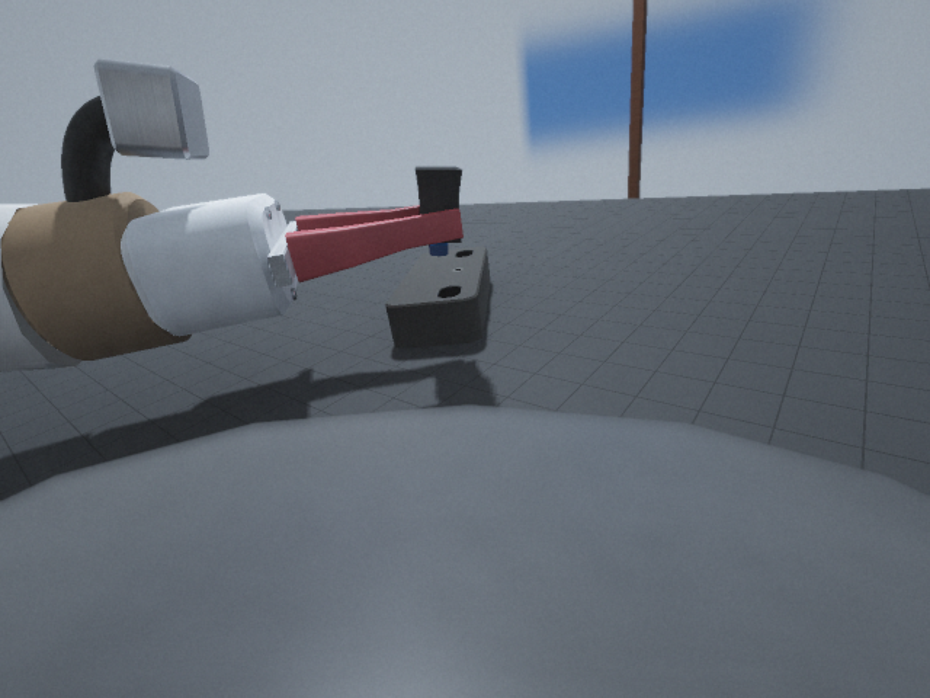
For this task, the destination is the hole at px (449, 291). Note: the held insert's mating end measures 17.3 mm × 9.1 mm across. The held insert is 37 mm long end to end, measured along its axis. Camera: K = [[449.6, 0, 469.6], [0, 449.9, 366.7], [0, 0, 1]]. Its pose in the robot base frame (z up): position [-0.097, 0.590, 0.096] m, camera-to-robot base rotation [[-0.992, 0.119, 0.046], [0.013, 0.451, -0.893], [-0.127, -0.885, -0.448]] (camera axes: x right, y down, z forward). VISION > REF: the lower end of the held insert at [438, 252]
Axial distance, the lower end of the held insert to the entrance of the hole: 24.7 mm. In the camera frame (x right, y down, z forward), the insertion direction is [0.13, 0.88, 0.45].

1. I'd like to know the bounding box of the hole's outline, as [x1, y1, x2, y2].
[438, 285, 460, 297]
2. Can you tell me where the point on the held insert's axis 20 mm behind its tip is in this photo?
[438, 208]
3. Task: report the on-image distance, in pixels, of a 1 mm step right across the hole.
1.9
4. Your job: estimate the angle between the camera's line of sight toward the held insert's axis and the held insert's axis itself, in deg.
78
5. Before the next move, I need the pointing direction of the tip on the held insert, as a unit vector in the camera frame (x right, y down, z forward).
[-0.02, 0.90, 0.44]
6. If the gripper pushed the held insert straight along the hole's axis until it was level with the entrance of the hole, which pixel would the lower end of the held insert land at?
[446, 301]
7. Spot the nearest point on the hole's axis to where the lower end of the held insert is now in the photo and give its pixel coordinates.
[442, 245]
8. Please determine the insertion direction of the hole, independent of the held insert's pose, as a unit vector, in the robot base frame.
[0.00, 0.00, -1.00]
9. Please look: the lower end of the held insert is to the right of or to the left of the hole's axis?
left
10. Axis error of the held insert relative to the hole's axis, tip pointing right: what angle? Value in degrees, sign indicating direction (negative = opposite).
-8
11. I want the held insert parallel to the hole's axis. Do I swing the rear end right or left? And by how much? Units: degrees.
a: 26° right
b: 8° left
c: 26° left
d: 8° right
b
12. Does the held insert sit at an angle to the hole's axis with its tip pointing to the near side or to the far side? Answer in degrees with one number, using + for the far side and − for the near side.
0
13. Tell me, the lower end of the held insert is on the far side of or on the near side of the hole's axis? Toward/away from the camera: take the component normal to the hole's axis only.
near side
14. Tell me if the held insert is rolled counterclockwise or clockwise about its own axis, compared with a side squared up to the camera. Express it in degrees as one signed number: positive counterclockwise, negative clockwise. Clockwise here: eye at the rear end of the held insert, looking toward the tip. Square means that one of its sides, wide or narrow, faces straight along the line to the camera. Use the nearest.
+2
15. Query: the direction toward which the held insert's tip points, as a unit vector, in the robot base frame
[0.15, 0.01, -0.99]
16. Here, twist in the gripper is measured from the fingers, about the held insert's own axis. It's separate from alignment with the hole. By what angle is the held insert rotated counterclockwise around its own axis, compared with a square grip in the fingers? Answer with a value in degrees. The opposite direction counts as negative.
-10
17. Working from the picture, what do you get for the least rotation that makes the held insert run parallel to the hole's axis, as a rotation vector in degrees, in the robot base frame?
[-1, 8, 0]
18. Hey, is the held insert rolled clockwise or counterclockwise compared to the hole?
counterclockwise
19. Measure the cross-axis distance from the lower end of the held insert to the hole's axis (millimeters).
16.0
